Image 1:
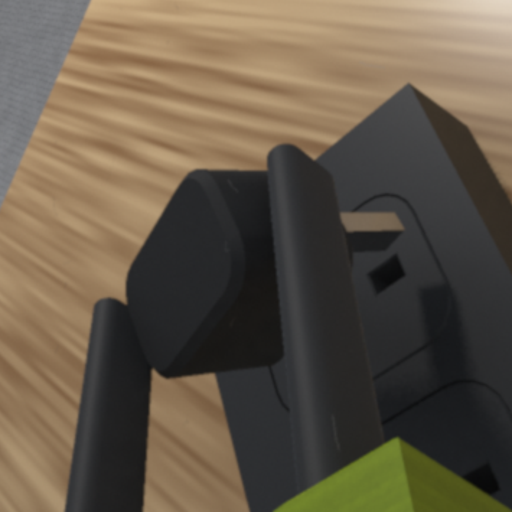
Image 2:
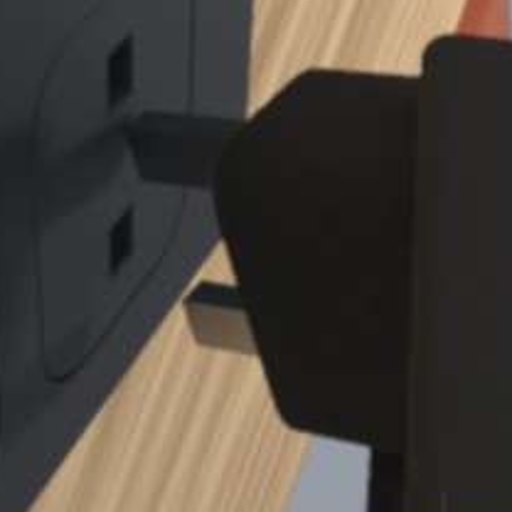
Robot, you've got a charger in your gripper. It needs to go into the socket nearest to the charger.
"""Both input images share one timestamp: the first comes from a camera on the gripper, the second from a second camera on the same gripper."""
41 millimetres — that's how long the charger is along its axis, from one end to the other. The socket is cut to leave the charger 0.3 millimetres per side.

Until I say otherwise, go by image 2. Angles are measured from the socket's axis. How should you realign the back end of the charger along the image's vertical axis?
Tilt it down
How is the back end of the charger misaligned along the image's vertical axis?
Tilted up
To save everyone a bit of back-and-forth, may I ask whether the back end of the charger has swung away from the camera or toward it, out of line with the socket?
Toward
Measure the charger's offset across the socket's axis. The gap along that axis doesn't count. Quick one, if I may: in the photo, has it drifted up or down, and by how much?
Down, 5.4 mm
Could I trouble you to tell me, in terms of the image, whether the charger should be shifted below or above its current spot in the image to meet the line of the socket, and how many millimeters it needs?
Above, 5.4 mm
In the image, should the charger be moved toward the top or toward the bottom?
Top
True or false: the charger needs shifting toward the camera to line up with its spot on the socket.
True
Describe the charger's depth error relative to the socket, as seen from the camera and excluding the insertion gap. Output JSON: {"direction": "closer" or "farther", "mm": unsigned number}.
{"direction": "farther", "mm": 7.1}
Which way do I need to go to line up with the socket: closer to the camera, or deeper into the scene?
Closer to the camera.
